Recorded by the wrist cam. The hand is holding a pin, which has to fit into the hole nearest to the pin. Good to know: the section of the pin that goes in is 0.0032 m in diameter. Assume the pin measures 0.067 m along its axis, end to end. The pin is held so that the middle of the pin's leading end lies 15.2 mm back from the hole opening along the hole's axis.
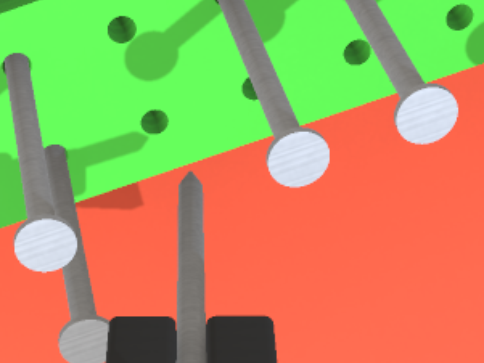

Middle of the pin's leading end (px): [190, 172]
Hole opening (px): [154, 122]
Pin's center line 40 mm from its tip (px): [191, 330]
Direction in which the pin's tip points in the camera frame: [-0.01, -0.56, 0.83]
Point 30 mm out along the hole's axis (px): [189, 239]
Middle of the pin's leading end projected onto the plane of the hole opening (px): [172, 116]

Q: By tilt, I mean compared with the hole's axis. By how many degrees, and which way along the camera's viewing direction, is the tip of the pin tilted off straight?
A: 8° away from the camera

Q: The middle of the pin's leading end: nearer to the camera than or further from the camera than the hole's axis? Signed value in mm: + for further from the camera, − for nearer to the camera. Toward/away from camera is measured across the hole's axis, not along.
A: 0.0

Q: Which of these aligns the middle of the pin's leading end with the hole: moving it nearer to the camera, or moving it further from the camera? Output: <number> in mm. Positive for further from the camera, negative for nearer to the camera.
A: 0.0

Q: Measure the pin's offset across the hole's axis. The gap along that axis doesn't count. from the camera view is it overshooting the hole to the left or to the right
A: to the right

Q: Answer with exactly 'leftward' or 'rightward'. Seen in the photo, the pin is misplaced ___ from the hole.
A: rightward

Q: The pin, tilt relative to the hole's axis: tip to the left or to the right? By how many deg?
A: Right, 7°

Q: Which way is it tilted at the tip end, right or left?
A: right
